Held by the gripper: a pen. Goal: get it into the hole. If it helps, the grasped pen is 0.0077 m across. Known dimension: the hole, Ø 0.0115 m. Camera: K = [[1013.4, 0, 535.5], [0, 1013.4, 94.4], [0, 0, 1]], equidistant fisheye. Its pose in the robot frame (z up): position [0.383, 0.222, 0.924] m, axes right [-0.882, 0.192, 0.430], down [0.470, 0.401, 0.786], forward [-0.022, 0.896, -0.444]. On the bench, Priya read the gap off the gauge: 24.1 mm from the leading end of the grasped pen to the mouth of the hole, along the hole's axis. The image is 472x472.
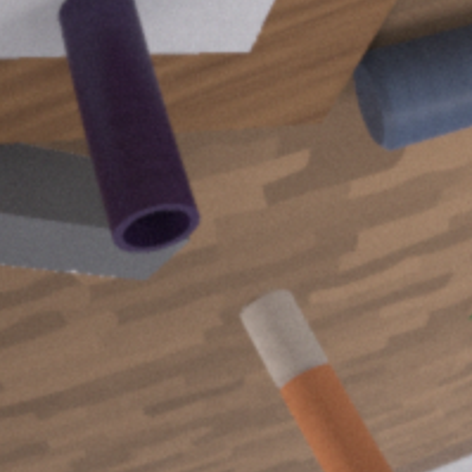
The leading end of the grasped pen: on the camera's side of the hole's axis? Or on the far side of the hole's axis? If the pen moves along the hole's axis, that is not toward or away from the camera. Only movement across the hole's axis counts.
Camera's side

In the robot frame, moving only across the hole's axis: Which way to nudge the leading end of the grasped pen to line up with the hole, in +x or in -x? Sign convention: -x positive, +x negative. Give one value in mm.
-17

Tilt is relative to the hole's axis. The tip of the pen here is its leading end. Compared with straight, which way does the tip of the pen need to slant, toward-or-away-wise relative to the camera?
Away from the camera

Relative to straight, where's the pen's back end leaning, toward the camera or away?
It's leaning away from the camera.

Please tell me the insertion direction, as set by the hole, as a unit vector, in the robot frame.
[0.00, 0.00, -1.00]

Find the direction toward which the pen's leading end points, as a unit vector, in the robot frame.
[0.10, -0.09, -0.99]

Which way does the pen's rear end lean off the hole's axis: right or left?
Right

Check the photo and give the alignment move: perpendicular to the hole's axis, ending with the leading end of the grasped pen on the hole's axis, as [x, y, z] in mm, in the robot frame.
[17.1, 11.6, 0.0]

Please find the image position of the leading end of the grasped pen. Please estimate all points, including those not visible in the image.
(262, 299)

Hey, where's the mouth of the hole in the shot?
(156, 229)

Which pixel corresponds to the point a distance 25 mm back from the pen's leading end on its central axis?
(351, 460)

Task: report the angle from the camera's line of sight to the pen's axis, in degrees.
71 degrees

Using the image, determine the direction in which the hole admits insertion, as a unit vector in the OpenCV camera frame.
[-0.43, -0.79, 0.44]

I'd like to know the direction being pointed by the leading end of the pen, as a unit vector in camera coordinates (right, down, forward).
[-0.53, -0.77, 0.35]

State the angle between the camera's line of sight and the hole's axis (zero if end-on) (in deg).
62 degrees

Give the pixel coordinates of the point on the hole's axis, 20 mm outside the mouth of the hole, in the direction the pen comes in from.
(192, 341)

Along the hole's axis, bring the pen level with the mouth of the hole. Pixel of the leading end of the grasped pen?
(211, 153)
